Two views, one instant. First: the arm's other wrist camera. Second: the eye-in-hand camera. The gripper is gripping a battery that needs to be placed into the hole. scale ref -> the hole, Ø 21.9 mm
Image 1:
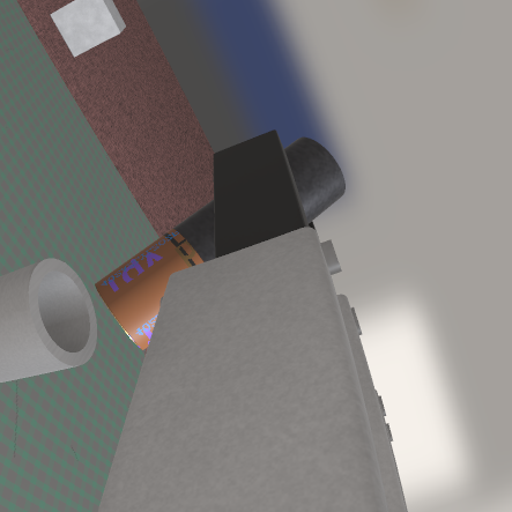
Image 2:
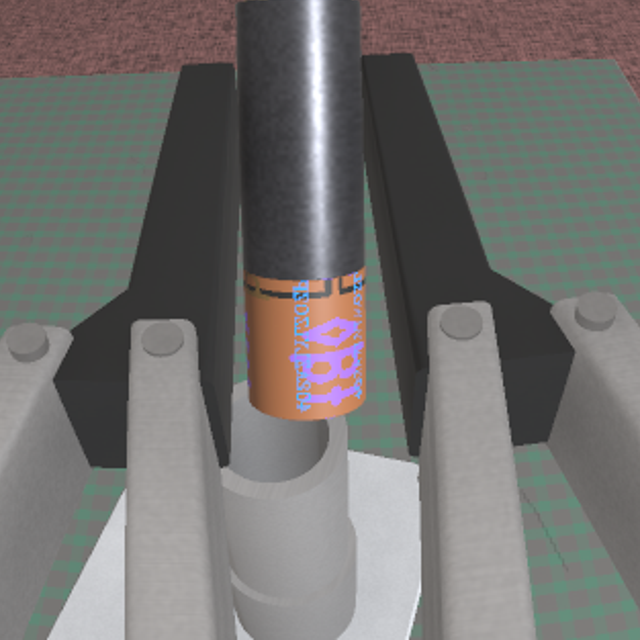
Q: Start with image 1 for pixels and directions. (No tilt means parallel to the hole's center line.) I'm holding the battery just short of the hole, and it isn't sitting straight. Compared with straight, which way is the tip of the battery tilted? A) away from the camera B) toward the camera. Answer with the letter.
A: B

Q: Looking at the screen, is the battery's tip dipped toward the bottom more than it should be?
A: Yes

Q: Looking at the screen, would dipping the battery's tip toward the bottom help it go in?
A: No

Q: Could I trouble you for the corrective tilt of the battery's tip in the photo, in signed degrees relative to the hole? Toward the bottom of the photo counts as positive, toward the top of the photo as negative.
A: -18°

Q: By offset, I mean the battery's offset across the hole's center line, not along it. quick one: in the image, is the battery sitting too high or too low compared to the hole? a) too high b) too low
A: b

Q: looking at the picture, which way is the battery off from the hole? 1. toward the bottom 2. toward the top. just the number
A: 1

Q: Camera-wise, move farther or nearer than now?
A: Nearer
